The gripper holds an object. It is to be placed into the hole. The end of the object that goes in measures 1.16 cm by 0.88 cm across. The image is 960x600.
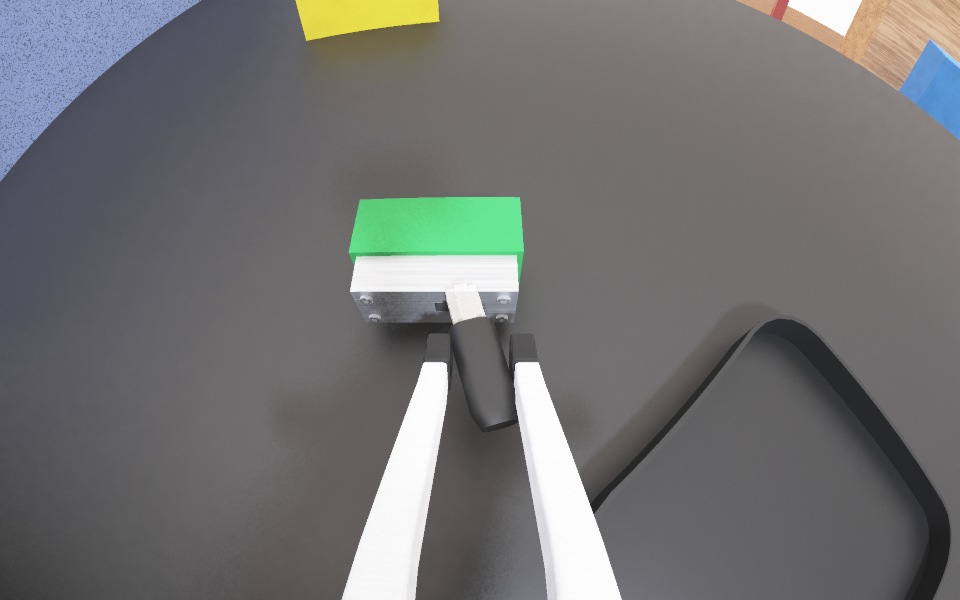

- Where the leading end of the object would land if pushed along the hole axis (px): (460, 287)
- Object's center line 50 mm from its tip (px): (497, 417)
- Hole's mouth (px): (450, 307)
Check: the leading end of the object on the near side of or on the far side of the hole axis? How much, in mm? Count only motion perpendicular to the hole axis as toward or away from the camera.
Near side, 15.8 mm
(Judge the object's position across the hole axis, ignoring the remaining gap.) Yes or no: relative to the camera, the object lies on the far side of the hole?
No
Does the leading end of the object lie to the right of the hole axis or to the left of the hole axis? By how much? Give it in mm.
Right, 4.0 mm
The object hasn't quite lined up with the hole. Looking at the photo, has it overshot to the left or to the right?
It has overshot to the right.
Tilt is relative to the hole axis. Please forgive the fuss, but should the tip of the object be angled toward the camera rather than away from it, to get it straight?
Yes
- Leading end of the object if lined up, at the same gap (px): (449, 310)
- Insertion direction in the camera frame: [0.00, -0.88, 0.48]
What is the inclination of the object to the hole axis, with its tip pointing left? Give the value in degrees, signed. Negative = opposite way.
+15
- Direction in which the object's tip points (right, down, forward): [-0.26, -0.84, 0.48]
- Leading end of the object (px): (460, 291)
